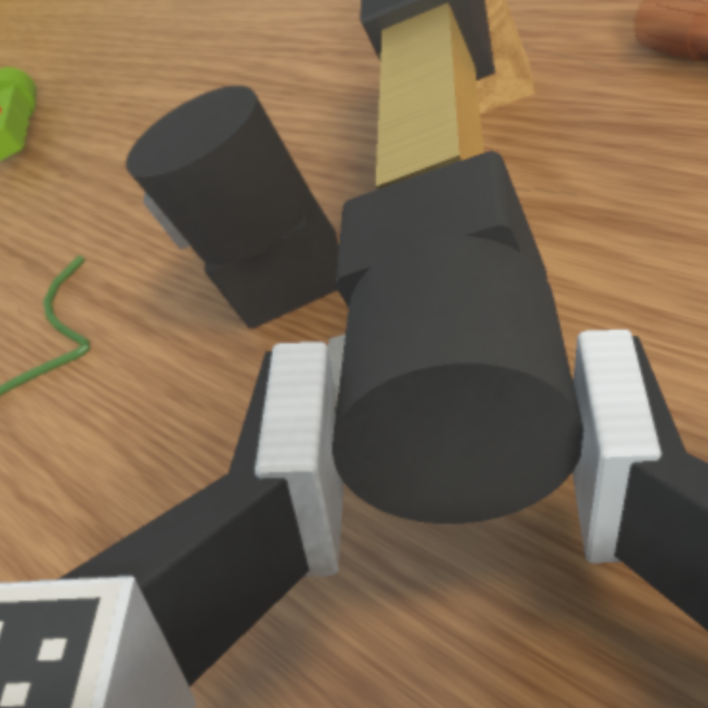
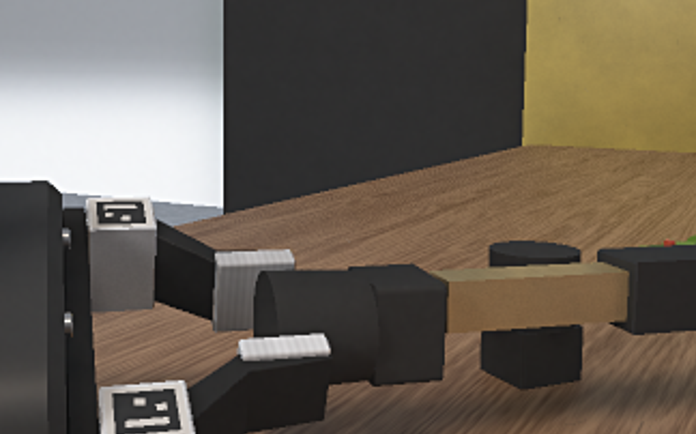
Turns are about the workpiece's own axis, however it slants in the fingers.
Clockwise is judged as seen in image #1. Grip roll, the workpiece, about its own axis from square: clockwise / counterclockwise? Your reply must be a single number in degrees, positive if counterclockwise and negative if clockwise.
19

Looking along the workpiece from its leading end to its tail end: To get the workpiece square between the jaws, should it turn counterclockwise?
Yes

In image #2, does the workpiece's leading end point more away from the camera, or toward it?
Away
